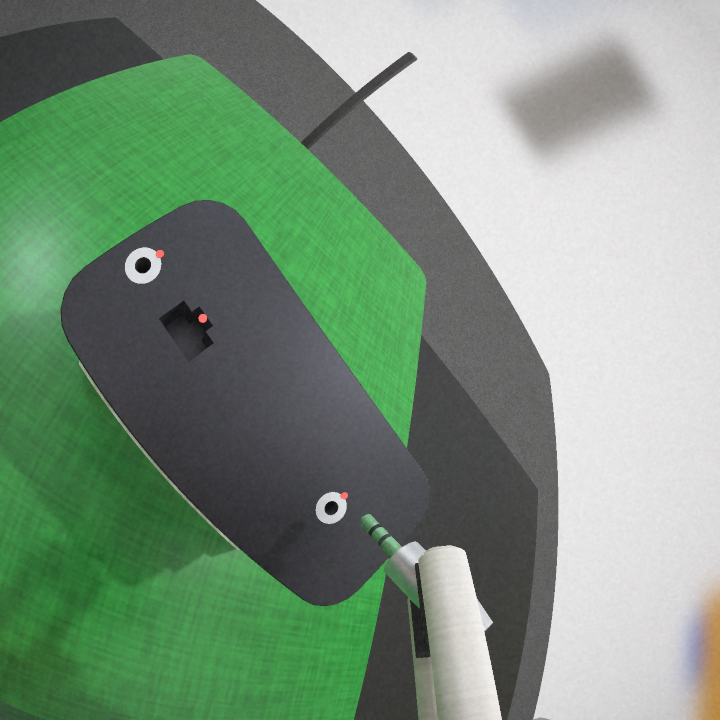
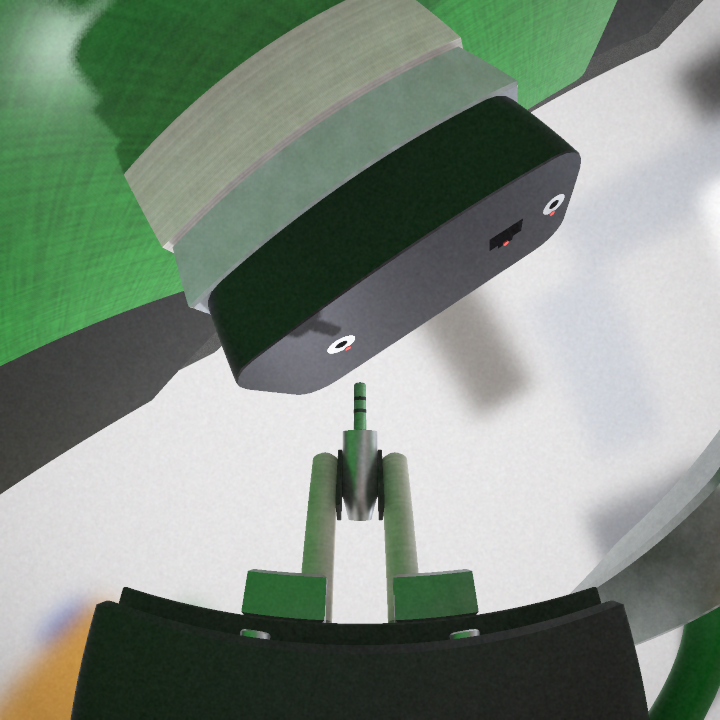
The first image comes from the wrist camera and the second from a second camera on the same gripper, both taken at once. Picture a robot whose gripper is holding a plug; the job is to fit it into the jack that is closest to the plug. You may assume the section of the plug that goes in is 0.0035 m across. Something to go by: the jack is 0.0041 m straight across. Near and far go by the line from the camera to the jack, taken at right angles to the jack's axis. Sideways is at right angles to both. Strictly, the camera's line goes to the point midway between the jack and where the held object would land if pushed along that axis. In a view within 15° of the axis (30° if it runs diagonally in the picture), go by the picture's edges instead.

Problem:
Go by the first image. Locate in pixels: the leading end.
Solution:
[364, 518]
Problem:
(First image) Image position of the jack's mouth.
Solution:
[331, 508]
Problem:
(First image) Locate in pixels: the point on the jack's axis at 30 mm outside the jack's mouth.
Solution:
[397, 549]
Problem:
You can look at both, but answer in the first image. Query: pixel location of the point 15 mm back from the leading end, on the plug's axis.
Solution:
[404, 560]
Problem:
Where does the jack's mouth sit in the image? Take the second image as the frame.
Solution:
[341, 344]
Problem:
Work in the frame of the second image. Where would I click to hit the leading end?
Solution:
[359, 383]
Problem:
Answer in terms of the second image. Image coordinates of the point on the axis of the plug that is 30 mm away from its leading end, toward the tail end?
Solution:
[359, 489]
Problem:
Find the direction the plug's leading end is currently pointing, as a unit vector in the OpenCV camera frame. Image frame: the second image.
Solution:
[0.00, -0.95, 0.32]
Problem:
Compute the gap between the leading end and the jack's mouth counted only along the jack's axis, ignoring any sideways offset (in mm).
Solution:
12.1 mm
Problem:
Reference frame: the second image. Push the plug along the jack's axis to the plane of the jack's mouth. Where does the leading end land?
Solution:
[340, 348]
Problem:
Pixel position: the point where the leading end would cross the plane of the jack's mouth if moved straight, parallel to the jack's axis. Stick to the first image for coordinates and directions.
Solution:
[341, 504]
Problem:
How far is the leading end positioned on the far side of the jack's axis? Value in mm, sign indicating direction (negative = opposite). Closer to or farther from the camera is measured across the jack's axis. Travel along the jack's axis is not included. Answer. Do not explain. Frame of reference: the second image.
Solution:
+2.9
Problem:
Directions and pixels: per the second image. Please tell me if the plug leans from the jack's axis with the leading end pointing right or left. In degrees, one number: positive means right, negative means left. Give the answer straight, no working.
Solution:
+28.0
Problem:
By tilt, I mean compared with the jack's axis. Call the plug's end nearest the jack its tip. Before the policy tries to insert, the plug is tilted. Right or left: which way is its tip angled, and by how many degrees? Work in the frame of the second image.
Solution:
Right, 28.0 degrees
